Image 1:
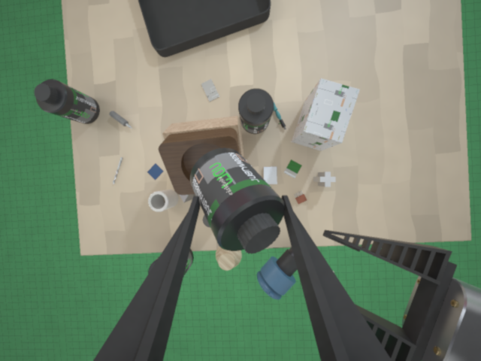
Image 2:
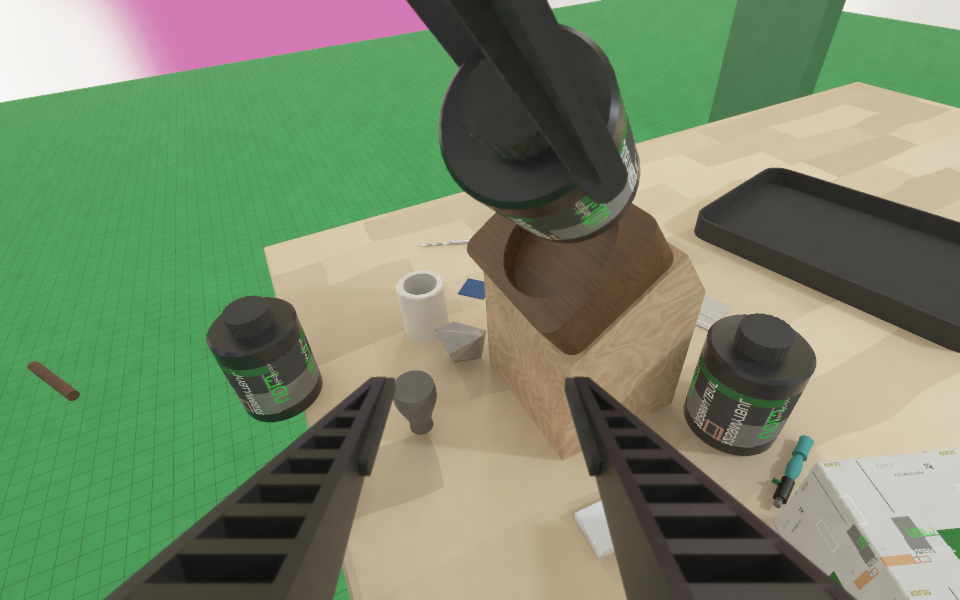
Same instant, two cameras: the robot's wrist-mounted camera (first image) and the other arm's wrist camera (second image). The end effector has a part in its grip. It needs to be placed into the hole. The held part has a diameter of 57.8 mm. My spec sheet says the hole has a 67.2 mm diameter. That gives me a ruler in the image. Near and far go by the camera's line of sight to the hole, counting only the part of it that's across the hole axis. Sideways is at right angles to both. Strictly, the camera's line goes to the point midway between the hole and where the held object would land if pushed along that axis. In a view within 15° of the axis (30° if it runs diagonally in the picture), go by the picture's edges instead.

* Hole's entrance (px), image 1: (207, 167)
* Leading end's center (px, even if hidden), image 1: (218, 172)
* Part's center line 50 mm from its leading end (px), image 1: (241, 207)
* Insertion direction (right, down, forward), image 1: [0.00, -0.57, 0.82]
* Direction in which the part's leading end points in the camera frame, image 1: [-0.46, -0.59, 0.67]
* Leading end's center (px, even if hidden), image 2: (571, 178)
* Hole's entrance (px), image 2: (557, 241)
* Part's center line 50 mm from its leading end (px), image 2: (539, 138)
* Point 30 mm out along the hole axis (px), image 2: (530, 209)
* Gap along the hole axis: 46.0 mm
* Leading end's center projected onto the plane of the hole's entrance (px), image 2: (609, 234)
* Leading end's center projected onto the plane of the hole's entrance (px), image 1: (222, 152)
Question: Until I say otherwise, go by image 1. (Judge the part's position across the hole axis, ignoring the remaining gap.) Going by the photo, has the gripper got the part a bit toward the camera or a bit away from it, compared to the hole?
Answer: A bit toward the camera, 26.1 mm.
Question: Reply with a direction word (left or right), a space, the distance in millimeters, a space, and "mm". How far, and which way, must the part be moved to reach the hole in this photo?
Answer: left 12.7 mm
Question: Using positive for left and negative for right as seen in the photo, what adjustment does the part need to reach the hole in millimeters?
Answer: +12.7 mm
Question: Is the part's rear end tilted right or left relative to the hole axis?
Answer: Right
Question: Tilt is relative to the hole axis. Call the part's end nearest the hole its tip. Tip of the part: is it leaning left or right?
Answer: Left.
